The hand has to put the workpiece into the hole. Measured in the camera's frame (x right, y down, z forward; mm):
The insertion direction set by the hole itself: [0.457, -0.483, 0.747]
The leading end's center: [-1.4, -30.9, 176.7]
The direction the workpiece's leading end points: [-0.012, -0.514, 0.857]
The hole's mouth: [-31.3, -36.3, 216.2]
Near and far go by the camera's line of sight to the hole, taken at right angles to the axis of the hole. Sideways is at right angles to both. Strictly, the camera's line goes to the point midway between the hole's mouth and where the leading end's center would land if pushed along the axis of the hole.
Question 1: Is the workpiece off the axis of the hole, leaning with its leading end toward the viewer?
no

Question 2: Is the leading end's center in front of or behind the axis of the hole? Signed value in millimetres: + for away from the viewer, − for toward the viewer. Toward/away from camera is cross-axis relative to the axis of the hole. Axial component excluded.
-44

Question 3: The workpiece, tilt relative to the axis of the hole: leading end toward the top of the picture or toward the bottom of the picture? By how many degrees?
15° up
